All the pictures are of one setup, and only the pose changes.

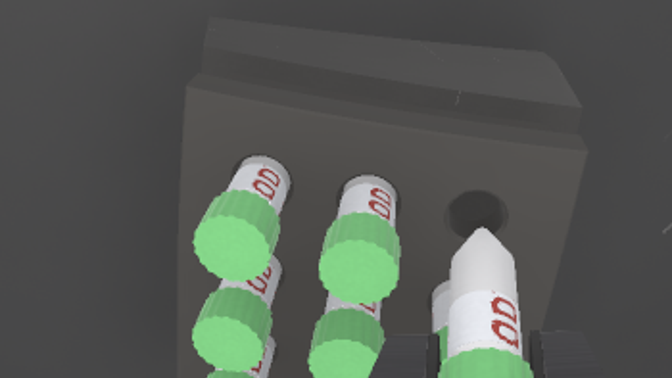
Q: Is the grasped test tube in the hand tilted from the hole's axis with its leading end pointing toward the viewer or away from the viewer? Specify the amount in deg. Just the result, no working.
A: 6° toward

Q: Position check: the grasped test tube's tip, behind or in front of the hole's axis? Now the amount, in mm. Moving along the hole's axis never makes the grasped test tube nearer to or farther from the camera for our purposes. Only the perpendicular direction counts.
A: 3.6 mm in front

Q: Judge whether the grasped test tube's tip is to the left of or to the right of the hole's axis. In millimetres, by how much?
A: 0.5 mm right

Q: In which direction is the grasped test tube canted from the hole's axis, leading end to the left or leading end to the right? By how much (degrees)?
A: 4° right

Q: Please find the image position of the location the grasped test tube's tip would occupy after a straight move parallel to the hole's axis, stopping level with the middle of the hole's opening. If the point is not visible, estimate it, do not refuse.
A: (476, 197)

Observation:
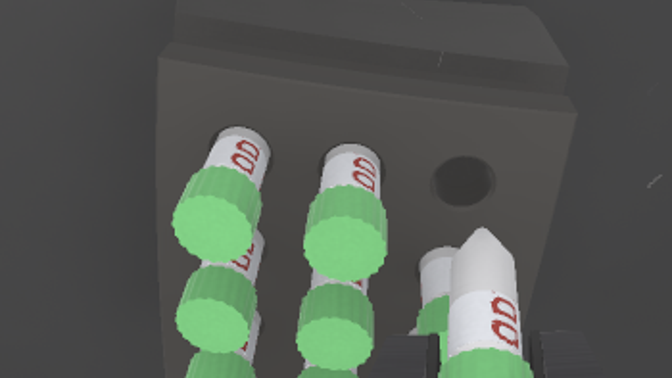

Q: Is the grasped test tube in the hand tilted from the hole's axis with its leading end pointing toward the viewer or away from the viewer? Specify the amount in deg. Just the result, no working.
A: 1° toward

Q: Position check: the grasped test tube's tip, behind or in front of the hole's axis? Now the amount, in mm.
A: 2.5 mm behind

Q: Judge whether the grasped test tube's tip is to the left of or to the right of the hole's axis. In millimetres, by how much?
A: 1.3 mm right

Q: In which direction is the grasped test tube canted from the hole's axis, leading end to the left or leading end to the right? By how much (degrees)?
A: 6° right

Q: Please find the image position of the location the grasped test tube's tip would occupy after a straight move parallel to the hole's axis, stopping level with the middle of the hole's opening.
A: (474, 196)

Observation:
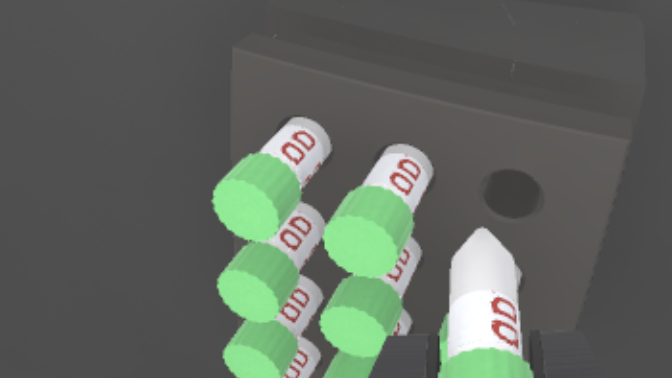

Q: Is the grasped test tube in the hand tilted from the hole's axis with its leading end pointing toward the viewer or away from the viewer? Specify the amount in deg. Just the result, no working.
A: 3° away

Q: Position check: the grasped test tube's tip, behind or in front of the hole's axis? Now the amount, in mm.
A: 0.9 mm behind

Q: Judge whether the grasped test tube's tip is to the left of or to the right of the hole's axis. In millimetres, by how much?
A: 2.4 mm left

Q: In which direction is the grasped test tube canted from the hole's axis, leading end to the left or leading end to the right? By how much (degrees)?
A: 12° left

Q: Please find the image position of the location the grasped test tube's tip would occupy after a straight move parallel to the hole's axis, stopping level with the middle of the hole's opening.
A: (494, 196)

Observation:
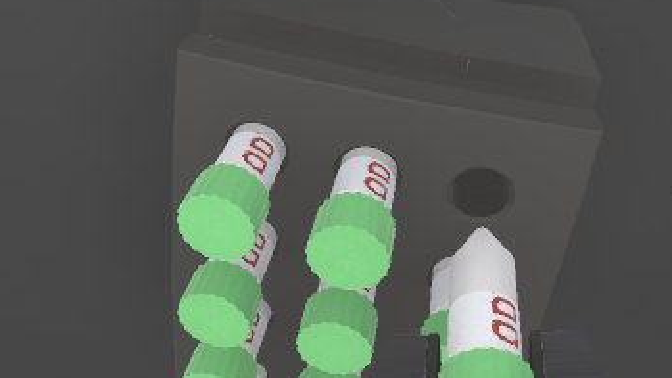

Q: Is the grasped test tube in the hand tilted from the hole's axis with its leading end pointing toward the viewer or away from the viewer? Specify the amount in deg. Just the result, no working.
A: 0°

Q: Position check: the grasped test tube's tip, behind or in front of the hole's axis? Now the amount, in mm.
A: 2.1 mm behind

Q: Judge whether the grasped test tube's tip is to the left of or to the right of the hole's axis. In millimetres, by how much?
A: 0.1 mm right

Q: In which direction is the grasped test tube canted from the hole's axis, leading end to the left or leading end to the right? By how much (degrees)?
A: 0°

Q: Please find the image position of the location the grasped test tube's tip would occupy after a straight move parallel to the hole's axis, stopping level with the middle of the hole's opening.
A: (481, 206)

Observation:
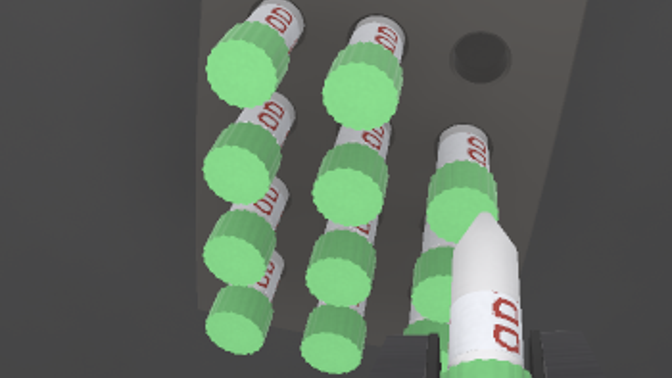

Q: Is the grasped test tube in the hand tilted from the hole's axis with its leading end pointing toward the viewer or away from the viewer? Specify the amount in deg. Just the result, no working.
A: 8° toward

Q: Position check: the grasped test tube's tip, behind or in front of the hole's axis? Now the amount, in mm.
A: 13.6 mm behind

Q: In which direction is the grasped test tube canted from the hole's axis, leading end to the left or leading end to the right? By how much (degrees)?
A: 1° right

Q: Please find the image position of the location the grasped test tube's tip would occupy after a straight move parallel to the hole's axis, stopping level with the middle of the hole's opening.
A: (482, 132)

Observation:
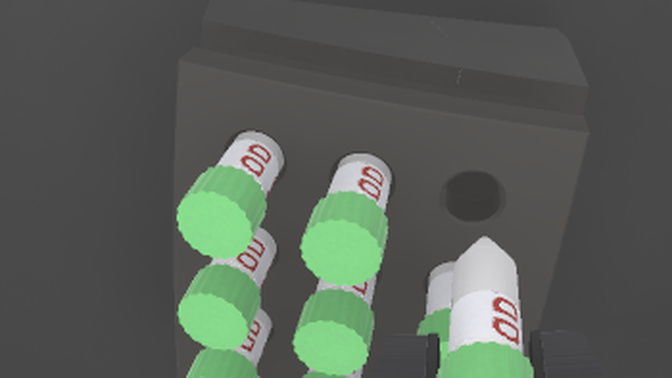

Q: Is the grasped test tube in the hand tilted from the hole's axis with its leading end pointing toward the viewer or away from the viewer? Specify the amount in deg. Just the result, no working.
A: 0°

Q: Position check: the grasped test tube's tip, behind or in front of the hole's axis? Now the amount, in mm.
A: 2.3 mm behind

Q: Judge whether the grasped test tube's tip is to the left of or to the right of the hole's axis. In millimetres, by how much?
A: 1.7 mm right

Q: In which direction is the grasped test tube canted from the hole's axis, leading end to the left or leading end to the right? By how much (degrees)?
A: 1° right

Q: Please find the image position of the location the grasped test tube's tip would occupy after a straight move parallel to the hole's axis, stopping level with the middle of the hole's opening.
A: (483, 211)

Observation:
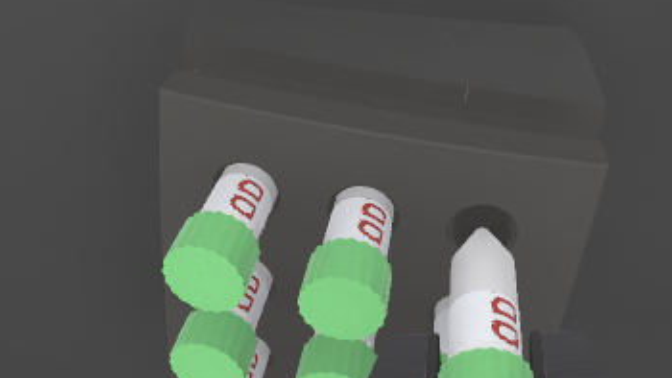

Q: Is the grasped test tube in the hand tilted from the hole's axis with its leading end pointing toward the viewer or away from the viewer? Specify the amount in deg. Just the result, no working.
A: 0°

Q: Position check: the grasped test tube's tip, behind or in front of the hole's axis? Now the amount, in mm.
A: 0.0 mm

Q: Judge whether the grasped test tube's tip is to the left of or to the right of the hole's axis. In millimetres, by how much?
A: 0.0 mm

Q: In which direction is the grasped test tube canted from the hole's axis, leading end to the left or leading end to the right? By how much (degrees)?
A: 0°

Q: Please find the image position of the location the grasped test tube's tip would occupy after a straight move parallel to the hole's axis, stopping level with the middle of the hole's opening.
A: (481, 233)

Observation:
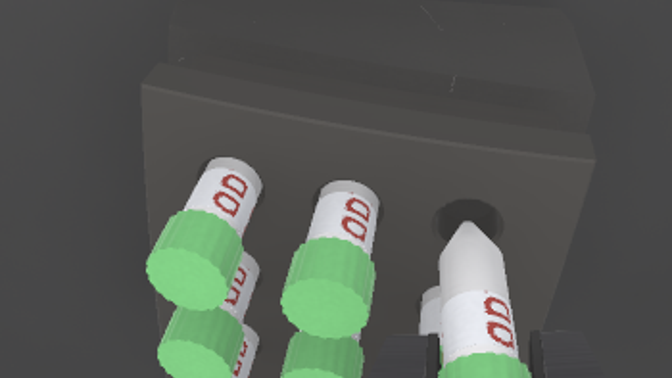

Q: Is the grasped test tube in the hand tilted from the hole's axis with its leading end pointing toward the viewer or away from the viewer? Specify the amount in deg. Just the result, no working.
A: 0°

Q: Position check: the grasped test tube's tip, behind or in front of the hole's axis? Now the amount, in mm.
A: 0.0 mm

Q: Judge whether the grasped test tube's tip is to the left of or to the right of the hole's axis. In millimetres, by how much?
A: 0.0 mm

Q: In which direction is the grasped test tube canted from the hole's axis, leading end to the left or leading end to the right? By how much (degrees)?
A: 3° left

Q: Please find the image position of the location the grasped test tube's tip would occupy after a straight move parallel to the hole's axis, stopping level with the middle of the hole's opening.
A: (467, 226)
